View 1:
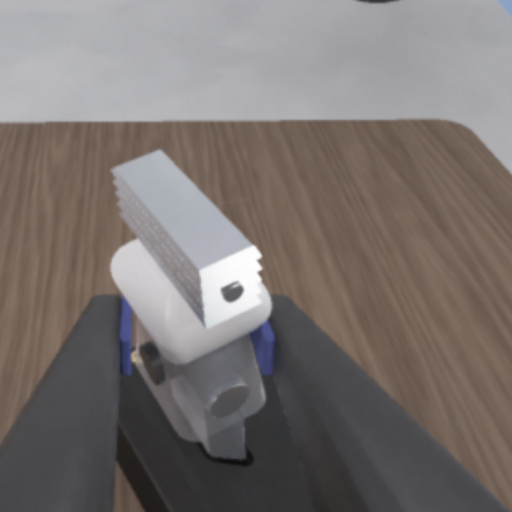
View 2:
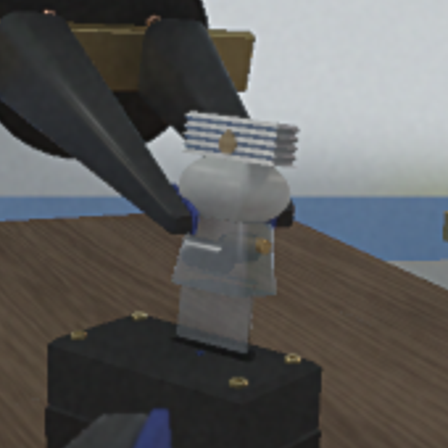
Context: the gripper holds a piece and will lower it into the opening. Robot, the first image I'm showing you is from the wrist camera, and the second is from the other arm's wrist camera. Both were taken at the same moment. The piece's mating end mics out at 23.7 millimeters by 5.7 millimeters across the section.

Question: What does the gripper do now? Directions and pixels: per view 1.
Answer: Swing the piece's rear end 6 deg right and 6 deg away from the camera, pivoting on its tip. Then slide it straight in.
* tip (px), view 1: [203, 419]
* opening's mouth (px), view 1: [203, 419]
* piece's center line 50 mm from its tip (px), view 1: [182, 242]
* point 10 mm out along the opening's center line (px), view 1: [205, 387]
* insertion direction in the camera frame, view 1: [0.00, 0.81, 0.58]
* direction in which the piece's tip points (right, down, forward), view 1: [0.13, 0.75, 0.65]
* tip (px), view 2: [217, 343]
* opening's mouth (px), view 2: [217, 347]
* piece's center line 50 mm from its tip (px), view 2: [239, 150]
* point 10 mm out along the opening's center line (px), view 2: [218, 310]
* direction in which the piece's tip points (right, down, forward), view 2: [-0.13, 0.98, 0.12]
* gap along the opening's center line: 0.8 mm
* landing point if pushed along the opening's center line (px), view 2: [217, 346]
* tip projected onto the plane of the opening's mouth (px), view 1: [202, 422]
